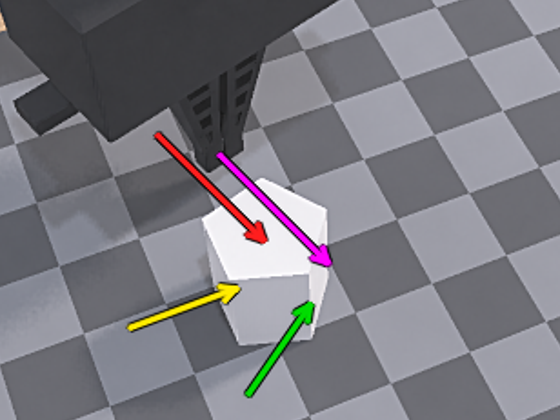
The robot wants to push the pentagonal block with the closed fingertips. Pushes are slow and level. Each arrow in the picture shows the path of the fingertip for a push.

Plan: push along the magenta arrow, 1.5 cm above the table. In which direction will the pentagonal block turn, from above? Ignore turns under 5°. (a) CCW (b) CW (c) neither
b
